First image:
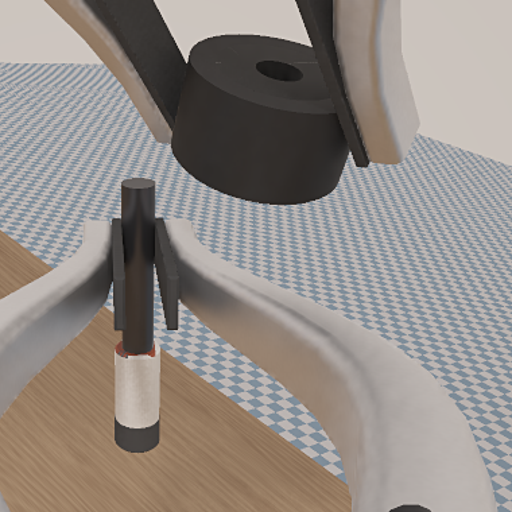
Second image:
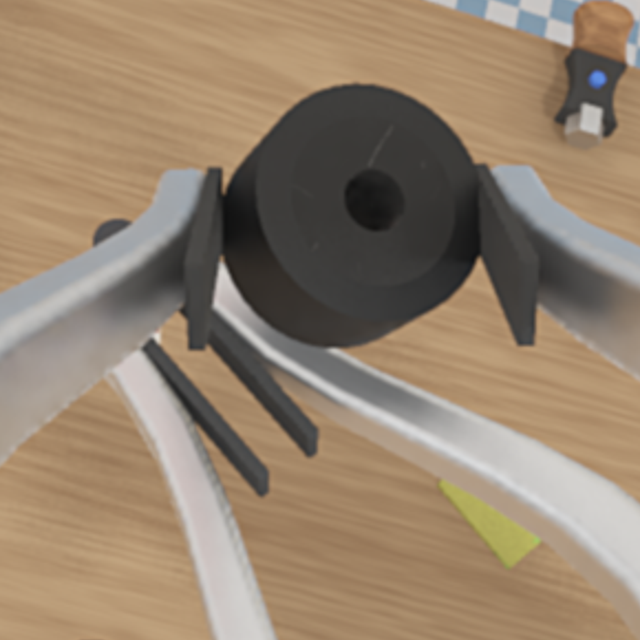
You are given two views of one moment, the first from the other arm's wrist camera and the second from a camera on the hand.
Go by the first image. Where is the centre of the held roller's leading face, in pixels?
(253, 161)
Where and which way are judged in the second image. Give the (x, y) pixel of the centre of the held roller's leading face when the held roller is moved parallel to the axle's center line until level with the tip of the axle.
(318, 264)
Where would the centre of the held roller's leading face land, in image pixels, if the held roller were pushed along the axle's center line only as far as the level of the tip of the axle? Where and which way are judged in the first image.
(250, 215)
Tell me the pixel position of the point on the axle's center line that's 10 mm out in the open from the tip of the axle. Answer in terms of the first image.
(138, 136)
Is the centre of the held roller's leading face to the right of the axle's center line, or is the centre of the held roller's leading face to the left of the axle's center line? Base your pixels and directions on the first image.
right
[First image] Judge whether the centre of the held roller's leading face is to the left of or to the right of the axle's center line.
right
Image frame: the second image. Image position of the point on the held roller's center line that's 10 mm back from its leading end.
(352, 217)
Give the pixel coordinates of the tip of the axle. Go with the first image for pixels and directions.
(138, 183)
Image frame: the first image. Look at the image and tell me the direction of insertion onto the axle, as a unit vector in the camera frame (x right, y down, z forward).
[0.02, 0.89, 0.46]
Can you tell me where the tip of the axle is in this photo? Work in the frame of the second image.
(118, 241)
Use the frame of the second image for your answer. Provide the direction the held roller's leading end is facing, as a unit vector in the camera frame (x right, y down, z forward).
[-0.33, 0.22, 0.92]
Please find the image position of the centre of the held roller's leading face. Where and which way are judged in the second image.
(326, 238)
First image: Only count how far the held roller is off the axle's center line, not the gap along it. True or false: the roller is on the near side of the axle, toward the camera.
True
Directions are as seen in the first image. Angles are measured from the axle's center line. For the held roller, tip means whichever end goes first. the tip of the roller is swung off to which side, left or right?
left
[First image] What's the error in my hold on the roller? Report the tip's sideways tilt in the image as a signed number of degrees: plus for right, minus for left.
-9.9°
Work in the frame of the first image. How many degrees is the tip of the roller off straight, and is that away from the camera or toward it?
11.5°, away from the camera
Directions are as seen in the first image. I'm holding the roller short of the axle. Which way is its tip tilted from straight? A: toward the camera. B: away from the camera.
B
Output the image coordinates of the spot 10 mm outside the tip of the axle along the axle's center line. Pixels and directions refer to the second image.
(115, 216)
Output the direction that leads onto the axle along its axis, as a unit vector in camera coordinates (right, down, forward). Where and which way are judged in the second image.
[-0.08, 0.30, 0.95]
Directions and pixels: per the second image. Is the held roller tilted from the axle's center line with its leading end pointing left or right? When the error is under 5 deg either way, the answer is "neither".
left
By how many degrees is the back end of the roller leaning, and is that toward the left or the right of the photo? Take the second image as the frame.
14.9°, toward the right.
